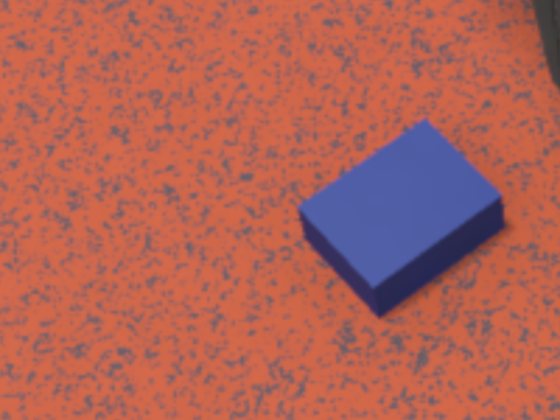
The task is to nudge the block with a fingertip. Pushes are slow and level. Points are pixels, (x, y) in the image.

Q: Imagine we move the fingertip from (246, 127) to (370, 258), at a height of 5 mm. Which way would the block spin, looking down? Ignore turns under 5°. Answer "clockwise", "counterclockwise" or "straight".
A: counterclockwise
